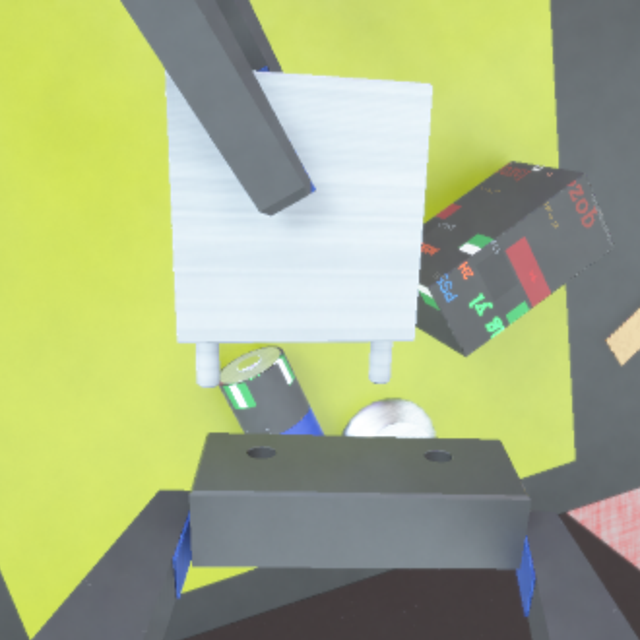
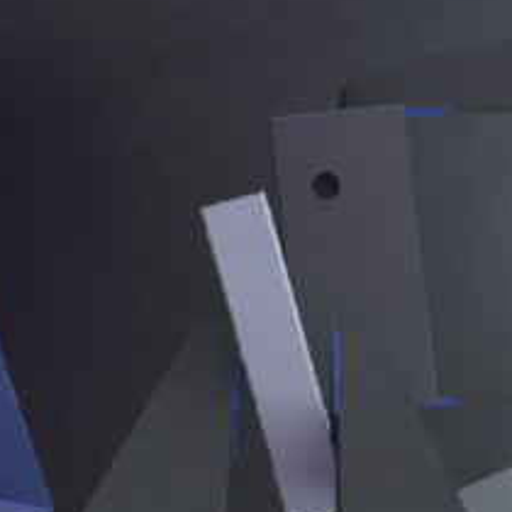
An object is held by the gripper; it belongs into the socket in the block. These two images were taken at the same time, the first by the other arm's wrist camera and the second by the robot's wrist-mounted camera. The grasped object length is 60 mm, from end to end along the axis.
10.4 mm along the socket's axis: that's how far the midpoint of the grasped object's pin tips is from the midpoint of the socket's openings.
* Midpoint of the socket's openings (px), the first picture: (351, 454)
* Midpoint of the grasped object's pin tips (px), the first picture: (296, 383)
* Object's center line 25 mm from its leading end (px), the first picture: (297, 265)
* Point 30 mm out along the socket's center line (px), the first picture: (357, 311)
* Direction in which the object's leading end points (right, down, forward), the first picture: [-0.07, 0.91, 0.41]
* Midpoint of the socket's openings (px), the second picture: (335, 271)
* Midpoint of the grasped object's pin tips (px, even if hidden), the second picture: (280, 336)
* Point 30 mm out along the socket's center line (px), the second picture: (342, 271)
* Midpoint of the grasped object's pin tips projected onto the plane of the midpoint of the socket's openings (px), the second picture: (280, 333)
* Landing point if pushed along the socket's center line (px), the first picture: (295, 428)
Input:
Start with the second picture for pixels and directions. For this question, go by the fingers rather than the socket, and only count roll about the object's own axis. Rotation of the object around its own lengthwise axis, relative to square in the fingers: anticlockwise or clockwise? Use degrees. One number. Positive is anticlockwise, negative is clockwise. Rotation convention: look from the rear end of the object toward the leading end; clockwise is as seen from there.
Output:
18
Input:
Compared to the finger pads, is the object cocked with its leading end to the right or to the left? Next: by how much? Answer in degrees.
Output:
0°
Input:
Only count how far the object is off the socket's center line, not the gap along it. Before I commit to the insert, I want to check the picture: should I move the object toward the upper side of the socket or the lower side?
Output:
Move it toward the upper side in the picture.
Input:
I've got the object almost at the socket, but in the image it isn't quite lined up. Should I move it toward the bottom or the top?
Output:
top
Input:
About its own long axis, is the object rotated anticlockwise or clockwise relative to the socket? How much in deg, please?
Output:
9° anticlockwise
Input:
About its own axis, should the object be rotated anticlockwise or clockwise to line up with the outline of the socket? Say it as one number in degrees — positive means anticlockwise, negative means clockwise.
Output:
-9
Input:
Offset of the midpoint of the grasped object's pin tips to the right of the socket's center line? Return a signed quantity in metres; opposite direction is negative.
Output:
-0.0116
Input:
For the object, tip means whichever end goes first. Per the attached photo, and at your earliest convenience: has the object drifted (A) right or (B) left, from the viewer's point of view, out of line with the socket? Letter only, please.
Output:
B
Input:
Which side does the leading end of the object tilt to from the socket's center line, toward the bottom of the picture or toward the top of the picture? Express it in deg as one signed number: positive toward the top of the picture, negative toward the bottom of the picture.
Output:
0
